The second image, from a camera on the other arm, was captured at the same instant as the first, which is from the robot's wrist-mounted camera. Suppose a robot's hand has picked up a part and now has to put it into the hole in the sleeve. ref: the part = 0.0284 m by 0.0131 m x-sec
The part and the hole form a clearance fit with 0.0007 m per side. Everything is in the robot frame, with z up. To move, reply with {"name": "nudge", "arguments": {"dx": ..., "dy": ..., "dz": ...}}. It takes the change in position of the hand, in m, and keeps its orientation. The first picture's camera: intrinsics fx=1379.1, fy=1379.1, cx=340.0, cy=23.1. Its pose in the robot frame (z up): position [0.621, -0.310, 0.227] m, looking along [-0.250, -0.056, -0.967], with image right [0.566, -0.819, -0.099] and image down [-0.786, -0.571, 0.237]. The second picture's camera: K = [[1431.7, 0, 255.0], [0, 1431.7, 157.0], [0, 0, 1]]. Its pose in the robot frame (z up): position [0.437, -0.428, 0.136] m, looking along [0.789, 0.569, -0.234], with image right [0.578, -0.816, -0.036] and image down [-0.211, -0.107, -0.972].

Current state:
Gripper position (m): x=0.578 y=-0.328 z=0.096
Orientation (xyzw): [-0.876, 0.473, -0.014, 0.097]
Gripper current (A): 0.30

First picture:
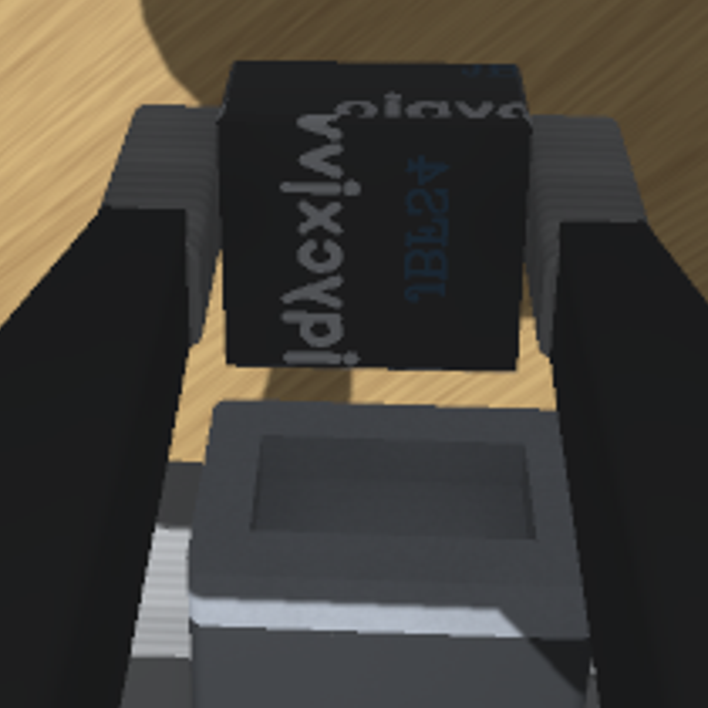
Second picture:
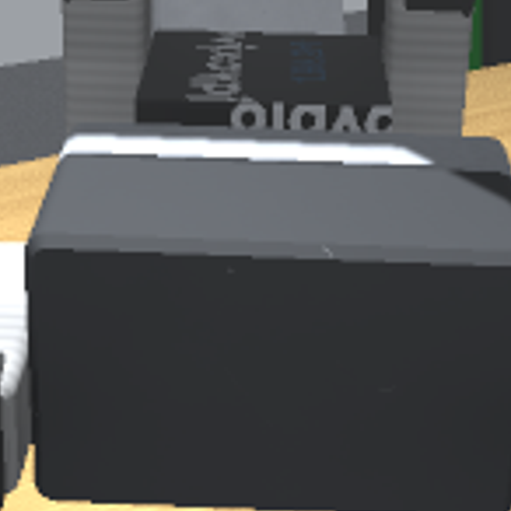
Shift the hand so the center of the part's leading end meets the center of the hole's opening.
{"name": "nudge", "arguments": {"dx": -0.015, "dy": -0.013, "dz": -0.005}}
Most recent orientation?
[-0.876, 0.473, -0.014, 0.097]
